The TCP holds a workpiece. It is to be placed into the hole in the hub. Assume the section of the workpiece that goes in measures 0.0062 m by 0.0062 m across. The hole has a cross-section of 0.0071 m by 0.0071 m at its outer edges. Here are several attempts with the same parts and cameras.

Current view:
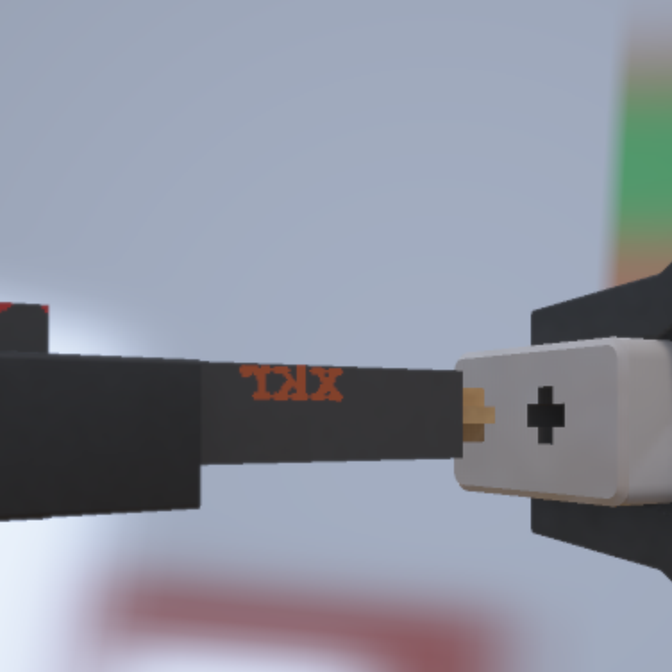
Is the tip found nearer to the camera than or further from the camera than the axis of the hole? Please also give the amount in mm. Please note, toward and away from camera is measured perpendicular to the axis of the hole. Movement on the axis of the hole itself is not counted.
0.0 mm
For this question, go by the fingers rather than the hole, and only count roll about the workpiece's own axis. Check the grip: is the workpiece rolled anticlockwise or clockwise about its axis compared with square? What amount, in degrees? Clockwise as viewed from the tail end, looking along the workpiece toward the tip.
0°
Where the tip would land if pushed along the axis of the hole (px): x=545, y=415
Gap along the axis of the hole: 9.9 mm

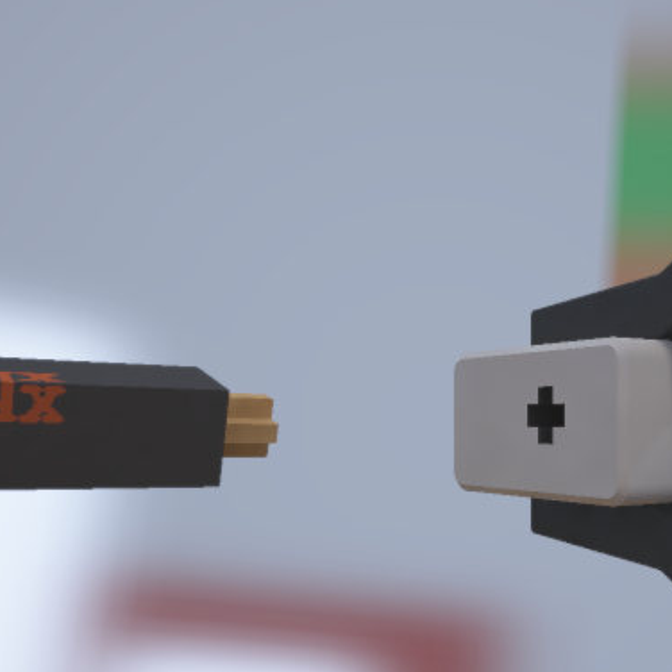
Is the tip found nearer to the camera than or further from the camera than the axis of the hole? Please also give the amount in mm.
Further, 1.4 mm
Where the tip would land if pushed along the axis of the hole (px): x=538, y=425
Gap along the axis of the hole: 35.9 mm

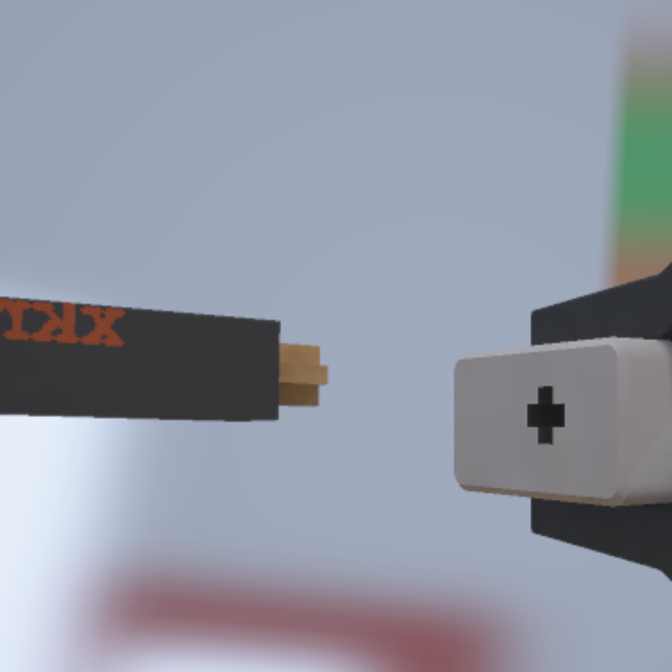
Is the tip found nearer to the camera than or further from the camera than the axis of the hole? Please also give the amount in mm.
Nearer, 0.5 mm
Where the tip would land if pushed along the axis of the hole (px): x=548, y=383
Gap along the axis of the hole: 31.3 mm
